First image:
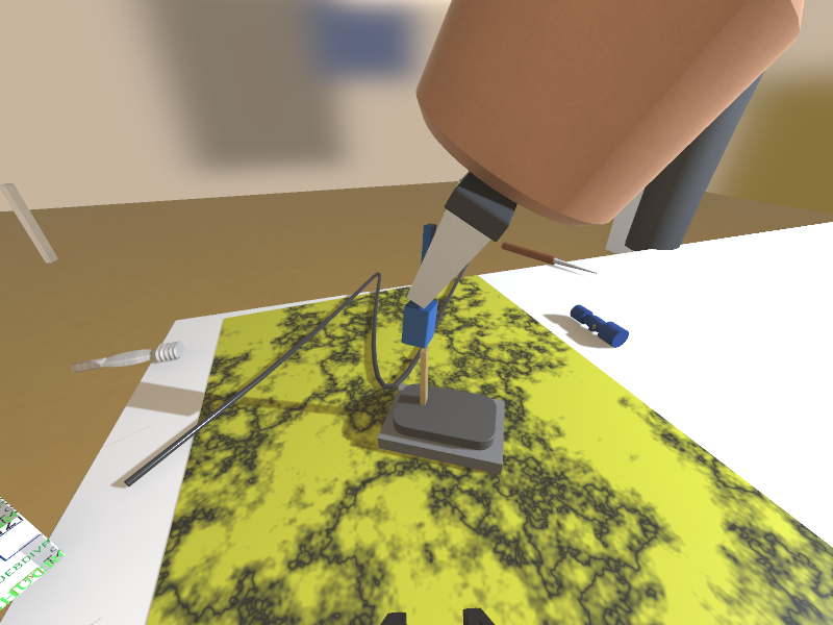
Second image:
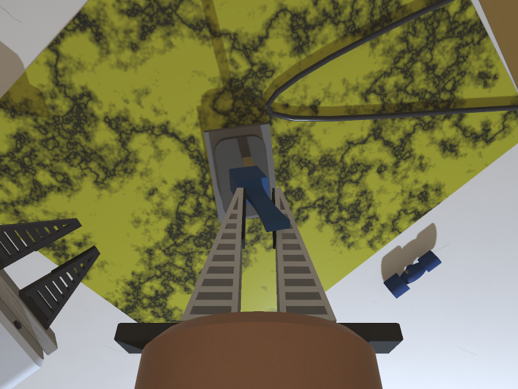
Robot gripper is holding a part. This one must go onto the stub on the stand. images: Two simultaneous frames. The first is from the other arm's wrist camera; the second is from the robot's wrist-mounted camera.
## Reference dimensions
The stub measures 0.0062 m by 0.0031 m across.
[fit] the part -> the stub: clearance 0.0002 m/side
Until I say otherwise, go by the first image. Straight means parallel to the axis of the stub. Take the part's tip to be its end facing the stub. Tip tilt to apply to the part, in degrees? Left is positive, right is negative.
-6.0°
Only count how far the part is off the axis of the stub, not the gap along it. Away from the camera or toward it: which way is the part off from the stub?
toward
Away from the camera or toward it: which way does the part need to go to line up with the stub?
away
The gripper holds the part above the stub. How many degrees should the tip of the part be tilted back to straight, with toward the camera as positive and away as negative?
-8.3°
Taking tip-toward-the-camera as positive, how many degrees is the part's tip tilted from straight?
8.3 degrees
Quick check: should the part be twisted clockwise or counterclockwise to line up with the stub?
counterclockwise
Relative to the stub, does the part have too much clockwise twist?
Yes.
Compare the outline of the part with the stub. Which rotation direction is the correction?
Counterclockwise
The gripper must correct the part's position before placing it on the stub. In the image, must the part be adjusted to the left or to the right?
To the right
